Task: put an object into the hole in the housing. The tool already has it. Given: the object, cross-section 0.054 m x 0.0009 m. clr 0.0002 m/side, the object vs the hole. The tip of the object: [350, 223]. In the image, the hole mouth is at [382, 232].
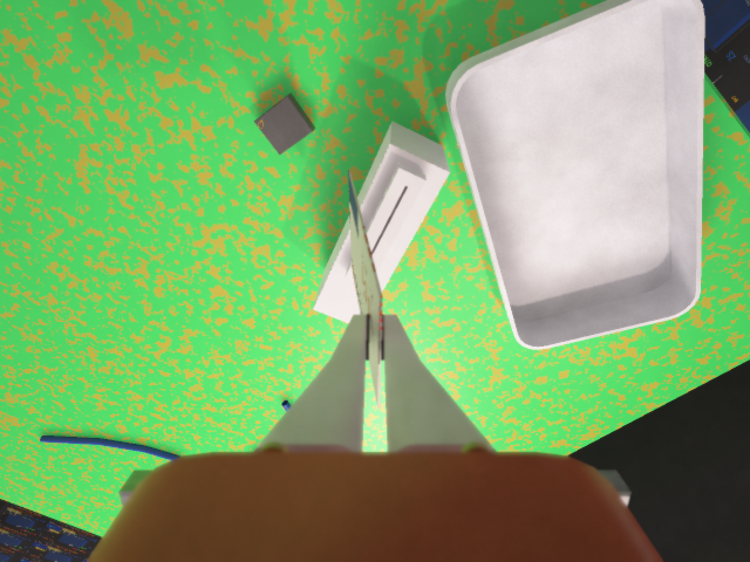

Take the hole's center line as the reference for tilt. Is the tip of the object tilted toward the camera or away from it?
toward
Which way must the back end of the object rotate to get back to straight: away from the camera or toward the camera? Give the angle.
Toward the camera, 4°
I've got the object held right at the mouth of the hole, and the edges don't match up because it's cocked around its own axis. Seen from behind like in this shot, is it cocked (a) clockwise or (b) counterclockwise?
b
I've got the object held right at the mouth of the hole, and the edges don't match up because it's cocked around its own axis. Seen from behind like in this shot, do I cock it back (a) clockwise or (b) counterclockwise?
a
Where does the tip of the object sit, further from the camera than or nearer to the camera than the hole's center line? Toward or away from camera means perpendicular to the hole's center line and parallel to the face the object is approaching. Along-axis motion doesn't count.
nearer
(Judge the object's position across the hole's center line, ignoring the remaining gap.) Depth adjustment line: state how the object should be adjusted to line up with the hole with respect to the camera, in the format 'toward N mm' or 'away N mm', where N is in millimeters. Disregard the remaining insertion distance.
away 6 mm
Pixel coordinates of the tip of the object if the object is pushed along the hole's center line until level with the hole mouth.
[352, 216]
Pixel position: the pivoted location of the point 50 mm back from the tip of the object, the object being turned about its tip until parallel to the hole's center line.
[337, 279]
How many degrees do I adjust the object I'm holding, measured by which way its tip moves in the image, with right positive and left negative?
13°
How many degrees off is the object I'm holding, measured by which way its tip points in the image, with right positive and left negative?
-13°
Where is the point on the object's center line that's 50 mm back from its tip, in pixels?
[364, 289]
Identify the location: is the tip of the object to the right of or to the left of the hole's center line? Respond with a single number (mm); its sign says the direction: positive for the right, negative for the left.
-16
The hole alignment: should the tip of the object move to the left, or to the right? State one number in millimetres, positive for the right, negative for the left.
+16
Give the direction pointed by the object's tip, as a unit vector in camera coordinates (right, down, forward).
[-0.15, -0.62, 0.77]
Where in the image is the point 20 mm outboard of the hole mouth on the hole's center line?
[380, 251]
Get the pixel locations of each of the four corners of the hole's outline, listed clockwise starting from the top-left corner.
[404, 187], [407, 188], [363, 272], [361, 271]
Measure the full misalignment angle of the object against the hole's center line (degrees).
13°
